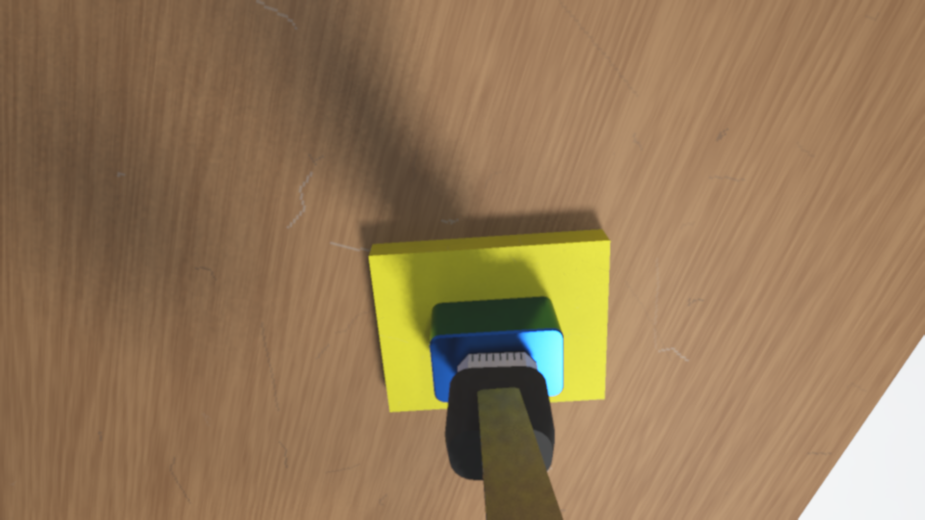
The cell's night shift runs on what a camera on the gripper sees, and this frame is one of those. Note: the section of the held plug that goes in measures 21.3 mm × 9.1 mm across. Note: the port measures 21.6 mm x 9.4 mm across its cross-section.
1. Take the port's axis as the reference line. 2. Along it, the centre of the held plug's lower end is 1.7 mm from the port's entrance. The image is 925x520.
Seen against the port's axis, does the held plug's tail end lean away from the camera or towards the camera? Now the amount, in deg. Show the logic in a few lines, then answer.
If it were straight, the held plug would be seen about 34° from end-on
It's seen about 32° from end-on
Its tail end leans 34 - 32 = 2° towards the camera, so its leading end points away from the camera
Answer: Towards, 2°

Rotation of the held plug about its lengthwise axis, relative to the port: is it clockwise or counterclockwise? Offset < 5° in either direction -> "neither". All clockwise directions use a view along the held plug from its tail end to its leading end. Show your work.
Across its leading end, its midline runs from [458, 368] to [537, 366]
Matched to the port, that would run from [458, 368] to [537, 366]
So it's rolled about 0°
Answer: neither

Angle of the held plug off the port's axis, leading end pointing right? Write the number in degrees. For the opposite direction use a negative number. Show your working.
Leading end at [497, 367]
10 mm back along its center line: [498, 388]
If it were straight, that would be at [500, 389]
The difference has a component of 1.9 px left
At about 3.94 px/mm, that's 1.9 / 3.94 = 0.5 mm
Its tail end leans asin(0.5 / 10) = 3° that way, so its leading end points right
Answer: 3

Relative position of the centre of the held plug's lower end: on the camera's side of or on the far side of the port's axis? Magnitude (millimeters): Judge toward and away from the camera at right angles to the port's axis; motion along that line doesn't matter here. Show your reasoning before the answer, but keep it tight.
Leading end at [497, 367], port at [497, 367]
Gap along the axis ≈ 1.7 mm
Pushed straight in, it lands at [497, 364]
Its miss has a component of 3.0 px towards the camera
Scale that way ≈ 3.11 px/mm
Offset = 3.0 / 3.11 = 1.0 mm
Answer: Camera's side, 1.0 mm

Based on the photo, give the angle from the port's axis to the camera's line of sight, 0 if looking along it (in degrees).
34°

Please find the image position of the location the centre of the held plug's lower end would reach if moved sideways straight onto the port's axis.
[497, 370]

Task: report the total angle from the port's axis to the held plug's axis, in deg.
3°

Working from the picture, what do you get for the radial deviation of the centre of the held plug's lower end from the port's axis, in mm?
1.0 mm
